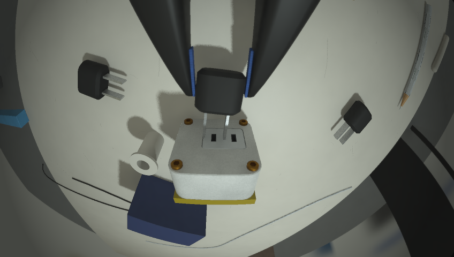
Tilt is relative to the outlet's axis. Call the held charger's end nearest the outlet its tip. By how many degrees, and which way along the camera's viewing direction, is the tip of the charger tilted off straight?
7° toward the camera
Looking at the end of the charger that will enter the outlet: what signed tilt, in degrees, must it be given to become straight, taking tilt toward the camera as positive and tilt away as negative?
-7°
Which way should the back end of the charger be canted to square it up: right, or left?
It should be canted left.
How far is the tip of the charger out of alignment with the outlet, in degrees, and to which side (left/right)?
6 degrees, left
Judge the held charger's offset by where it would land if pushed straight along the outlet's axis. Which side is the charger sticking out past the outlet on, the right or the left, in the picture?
left
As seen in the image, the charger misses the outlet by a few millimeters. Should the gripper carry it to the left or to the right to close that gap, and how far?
To the right, 6 mm
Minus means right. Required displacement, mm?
-6 mm
